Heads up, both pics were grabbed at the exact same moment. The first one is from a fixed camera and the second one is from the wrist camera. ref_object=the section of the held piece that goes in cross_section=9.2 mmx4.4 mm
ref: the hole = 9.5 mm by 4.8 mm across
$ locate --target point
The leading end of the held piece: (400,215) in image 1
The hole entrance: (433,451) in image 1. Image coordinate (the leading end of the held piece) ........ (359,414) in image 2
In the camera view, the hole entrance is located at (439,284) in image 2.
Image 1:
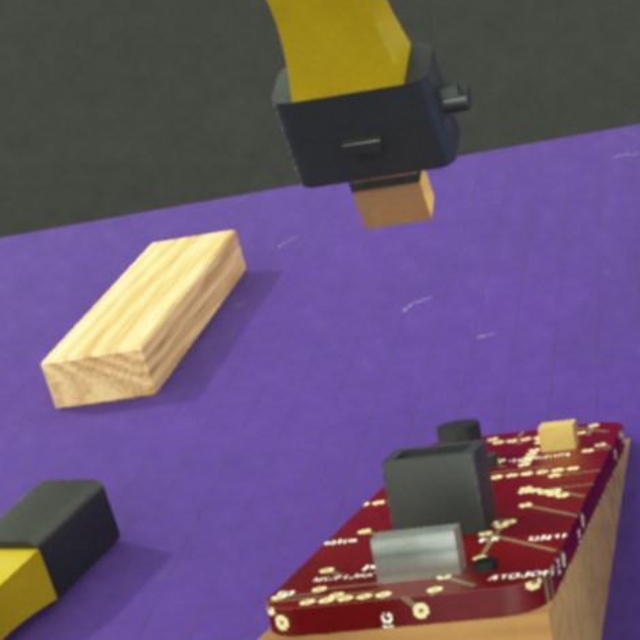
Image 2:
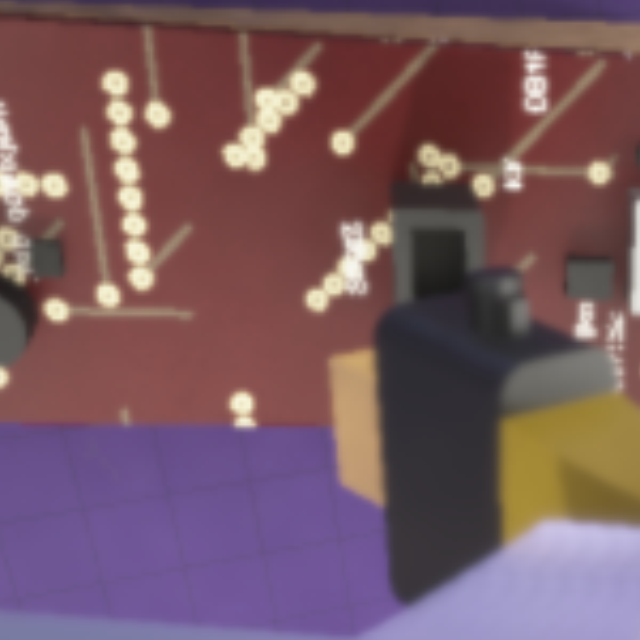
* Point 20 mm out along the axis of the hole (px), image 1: (408,302)
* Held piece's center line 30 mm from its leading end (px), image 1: (333,19)
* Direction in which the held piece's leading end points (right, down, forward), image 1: [0.21, 0.72, 0.66]
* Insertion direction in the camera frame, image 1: [0.15, 0.98, 0.15]
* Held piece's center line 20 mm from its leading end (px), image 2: (536,502)
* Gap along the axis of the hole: 31 mm
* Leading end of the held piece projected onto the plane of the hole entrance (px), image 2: (357,293)
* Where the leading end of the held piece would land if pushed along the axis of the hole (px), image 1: (438,439)

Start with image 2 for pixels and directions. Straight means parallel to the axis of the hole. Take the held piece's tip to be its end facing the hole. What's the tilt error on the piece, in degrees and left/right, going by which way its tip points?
33° left

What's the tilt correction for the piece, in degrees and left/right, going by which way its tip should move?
33° right

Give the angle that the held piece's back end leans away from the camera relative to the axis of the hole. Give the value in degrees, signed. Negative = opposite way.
1

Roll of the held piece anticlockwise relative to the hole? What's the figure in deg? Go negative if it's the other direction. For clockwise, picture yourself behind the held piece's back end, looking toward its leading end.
1

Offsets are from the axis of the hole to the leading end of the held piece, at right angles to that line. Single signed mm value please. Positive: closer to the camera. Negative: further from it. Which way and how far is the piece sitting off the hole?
-1

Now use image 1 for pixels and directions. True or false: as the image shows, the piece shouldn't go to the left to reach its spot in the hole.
False
